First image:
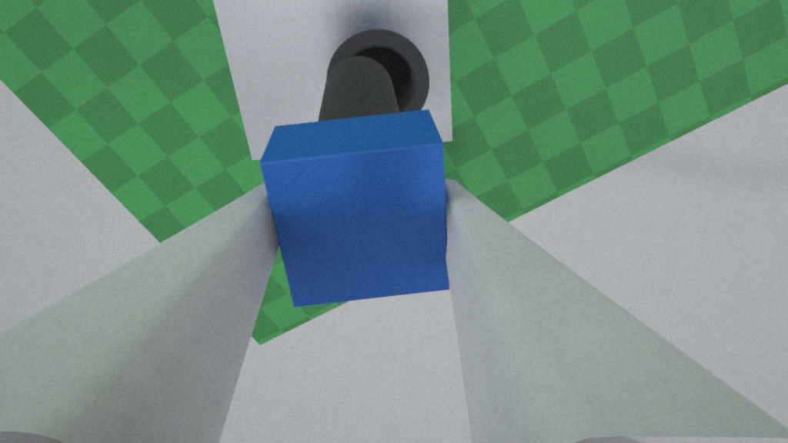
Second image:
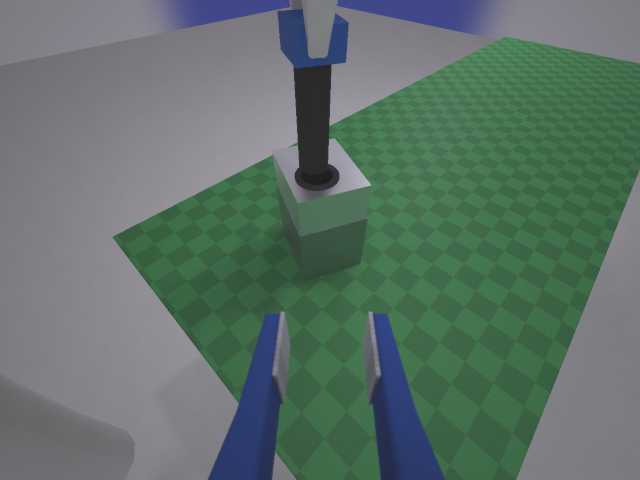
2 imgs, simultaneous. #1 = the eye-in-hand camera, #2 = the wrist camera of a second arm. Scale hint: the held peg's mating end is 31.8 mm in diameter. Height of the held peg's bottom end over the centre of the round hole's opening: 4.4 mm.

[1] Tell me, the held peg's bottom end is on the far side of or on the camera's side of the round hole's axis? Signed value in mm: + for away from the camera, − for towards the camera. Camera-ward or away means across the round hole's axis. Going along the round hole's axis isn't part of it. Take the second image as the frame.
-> 8.4
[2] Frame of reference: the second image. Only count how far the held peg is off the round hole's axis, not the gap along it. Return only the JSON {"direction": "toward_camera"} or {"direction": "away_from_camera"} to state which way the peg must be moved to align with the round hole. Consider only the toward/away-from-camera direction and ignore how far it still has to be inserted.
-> {"direction": "toward_camera"}
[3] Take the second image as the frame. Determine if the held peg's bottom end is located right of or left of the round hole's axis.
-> Left
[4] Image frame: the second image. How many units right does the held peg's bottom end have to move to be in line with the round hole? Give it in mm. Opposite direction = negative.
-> 3.6
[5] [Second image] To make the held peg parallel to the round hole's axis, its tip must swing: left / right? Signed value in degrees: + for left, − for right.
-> -1.0
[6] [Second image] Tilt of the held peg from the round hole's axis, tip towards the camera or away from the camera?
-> Away
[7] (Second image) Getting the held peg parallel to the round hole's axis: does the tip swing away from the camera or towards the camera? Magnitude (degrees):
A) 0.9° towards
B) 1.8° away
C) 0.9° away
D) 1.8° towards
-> D
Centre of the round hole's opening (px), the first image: (378, 84)
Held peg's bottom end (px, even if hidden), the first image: (359, 89)
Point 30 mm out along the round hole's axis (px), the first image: (378, 102)
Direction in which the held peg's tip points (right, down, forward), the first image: [-0.07, -0.49, 0.87]
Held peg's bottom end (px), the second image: (313, 166)
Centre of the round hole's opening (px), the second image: (317, 174)
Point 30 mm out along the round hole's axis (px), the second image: (316, 150)
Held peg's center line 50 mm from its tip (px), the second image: (313, 123)
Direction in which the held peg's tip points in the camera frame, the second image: [-0.03, 0.63, 0.78]
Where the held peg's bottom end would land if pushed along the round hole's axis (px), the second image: (313, 170)
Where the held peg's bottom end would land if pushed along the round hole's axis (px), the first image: (359, 87)
